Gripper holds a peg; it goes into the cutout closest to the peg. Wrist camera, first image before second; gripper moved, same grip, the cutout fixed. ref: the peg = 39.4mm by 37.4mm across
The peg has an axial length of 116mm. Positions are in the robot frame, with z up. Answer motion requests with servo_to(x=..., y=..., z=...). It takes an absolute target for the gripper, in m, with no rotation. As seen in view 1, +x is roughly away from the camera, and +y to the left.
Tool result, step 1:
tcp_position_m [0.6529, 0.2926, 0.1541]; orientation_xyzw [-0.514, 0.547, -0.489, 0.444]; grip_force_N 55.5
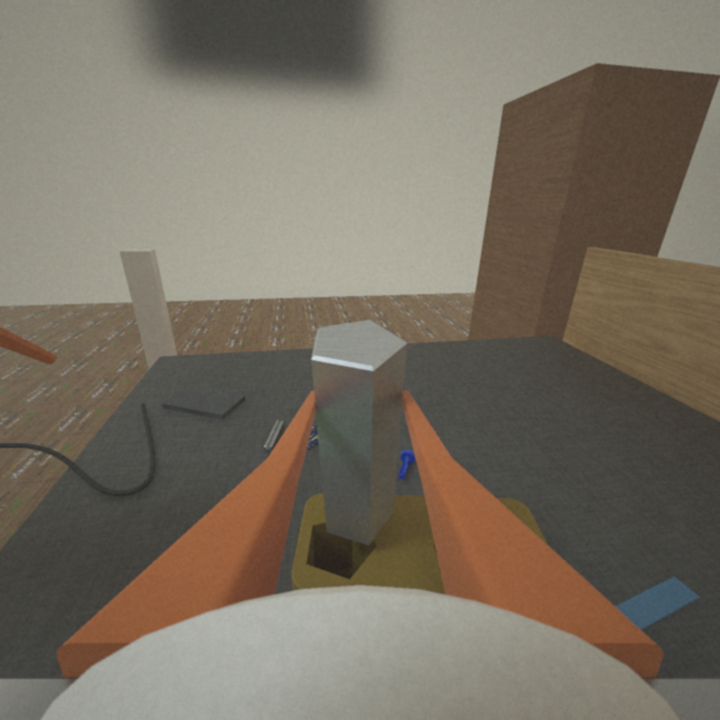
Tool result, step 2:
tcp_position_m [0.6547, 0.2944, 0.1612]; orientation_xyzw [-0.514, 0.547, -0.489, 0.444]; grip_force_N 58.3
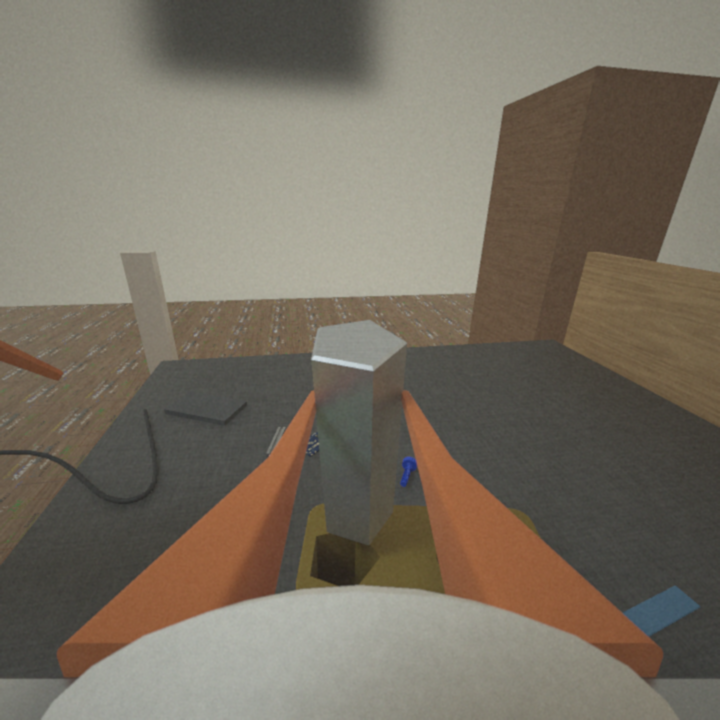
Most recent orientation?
[-0.514, 0.547, -0.489, 0.444]

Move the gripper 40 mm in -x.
servo_to(x=0.6147, y=0.2944, z=0.1612)
